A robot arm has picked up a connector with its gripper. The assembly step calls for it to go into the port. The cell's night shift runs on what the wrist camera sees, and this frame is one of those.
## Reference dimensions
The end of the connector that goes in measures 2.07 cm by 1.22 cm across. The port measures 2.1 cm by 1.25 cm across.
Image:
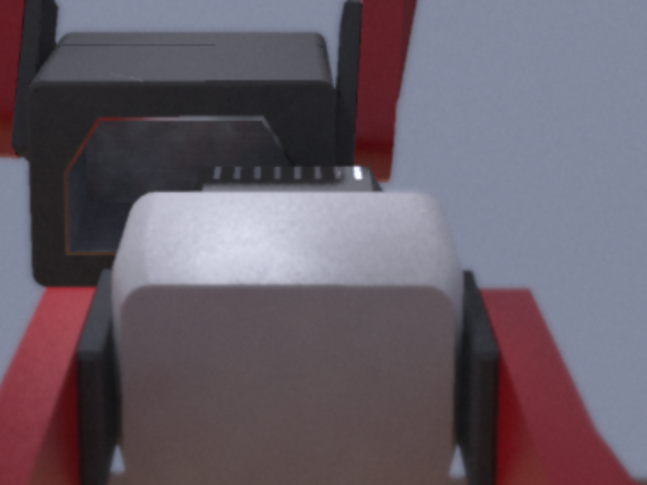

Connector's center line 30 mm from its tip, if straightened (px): x=292, y=359
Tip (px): x=287, y=230
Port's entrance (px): x=182, y=186
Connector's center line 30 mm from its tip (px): x=287, y=364

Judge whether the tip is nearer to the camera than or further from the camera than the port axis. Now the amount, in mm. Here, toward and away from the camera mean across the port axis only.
Further, 2.6 mm
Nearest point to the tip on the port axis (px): x=180, y=196
